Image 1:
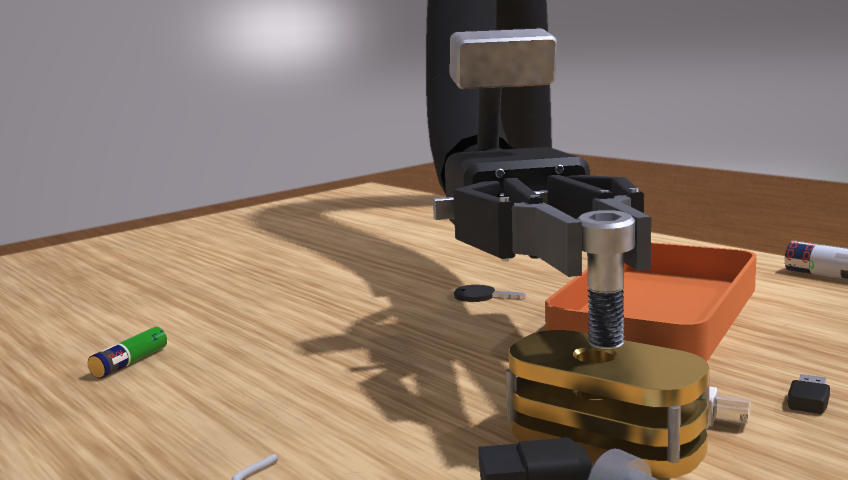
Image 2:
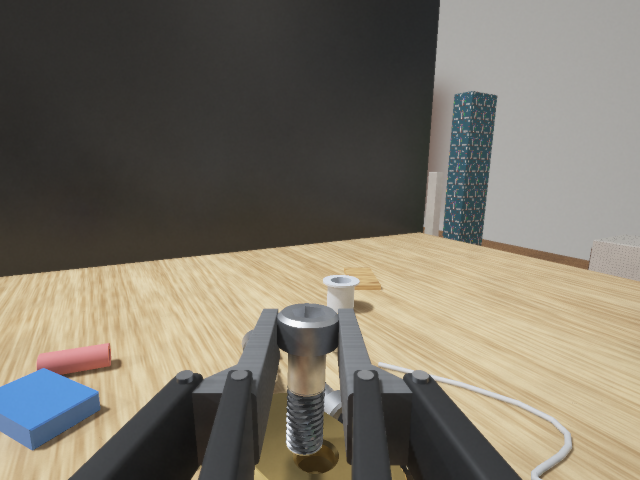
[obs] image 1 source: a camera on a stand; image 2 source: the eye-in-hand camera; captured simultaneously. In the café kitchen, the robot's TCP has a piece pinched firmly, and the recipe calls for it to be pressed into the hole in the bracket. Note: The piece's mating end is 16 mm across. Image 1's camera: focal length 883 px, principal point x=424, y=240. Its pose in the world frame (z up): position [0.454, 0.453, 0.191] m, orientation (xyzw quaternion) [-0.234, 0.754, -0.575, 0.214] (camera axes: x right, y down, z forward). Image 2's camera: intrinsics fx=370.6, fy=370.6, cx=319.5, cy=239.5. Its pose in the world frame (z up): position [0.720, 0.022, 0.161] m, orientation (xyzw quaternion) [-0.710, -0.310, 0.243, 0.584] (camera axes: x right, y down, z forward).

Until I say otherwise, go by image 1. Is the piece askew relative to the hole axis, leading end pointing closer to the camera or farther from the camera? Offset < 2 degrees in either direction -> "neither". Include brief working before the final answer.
Leading end at x=606, y=342
50 mm back along its center line: x=605, y=235
If it were straight, that would be at x=605, y=234
The difference has a component of 1.3 px closer to the camera
At about 0.58 px/mm, that's 1.3 / 0.58 = 2.2 mm
Its rear end leans asin(2.2 / 50) = 3° that way, so its leading end points farther from the camera
Answer: Farther

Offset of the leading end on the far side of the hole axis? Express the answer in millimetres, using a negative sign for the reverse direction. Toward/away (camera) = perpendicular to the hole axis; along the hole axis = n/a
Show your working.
Image 1: leading end at x=606, y=342, hole at x=595, y=354
Image 2: leading end at x=304, y=443, hole at x=315, y=455
Let g be the gap along the axis, d the offset away from image 1's camera, and s the offset to the right in image 1
s ≈ 4.9 mm
In image 1 it looks 5.2 mm out along the axis: 0.93 g + 0.37 d = 5.2
In image 2 it looks 4.3 mm out along the axis: 0.75 g - 0.62 d + 0.23 s = 4.3
Solving: g = 5.1 mm, d = 1.1 mm
Answer: 1.1

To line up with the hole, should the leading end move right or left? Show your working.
Leading end at x=606, y=342, hole at x=595, y=354
Gap along the axis ≈ 5.2 mm
Pushed straight in, it lands at x=606, y=353
Its miss has a component of 11.1 px right
Scale that way ≈ 2.28 px/mm
Offset = 11.1 / 2.28 = 4.9 mm
Answer: Left

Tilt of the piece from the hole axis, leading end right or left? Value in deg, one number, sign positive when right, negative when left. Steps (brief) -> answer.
Leading end at x=606, y=342
50 mm back along its center line: x=605, y=235
If it were straight, that would be at x=605, y=234
The difference has a component of 0.5 px left
At about 2.37 px/mm, that's 0.5 / 2.37 = 0.2 mm
Its rear end leans asin(0.2 / 50) = 0° that way
Answer: 0
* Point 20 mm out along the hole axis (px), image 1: x=594, y=312
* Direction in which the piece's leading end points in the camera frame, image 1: [0.07, 0.96, 0.29]
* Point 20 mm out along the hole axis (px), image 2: x=316, y=413
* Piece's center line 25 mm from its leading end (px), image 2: x=306, y=389
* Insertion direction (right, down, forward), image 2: [-0.02, 0.98, 0.20]
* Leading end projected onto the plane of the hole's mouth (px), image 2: x=304, y=453

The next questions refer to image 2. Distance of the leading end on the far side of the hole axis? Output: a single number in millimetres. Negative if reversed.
0.7
